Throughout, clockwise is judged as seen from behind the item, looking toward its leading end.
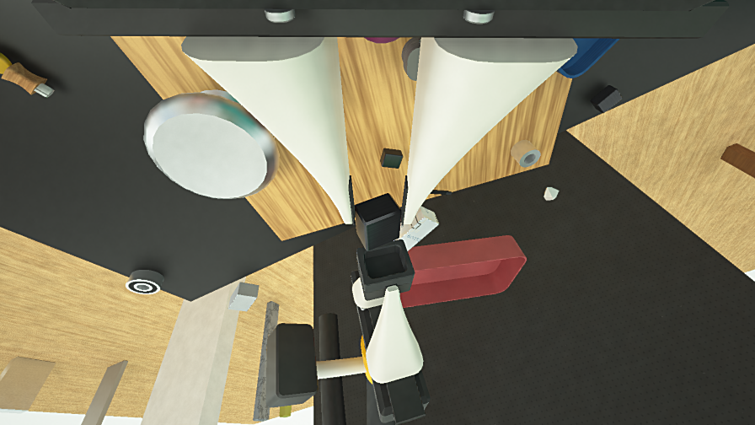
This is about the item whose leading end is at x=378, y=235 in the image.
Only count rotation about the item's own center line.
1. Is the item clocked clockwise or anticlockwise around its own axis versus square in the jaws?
Anticlockwise
